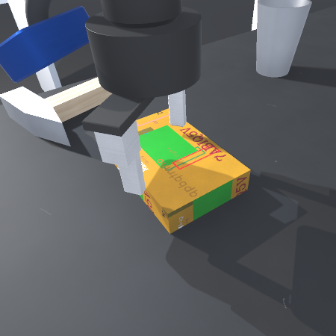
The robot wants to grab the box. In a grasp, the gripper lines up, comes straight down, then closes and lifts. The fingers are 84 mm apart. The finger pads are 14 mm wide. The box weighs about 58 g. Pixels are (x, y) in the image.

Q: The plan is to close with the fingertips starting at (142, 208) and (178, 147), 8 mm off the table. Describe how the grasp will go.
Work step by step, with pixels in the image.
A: Way in: a finger hits the box at (174, 130).
Answer: A finger hits the box on the way in.
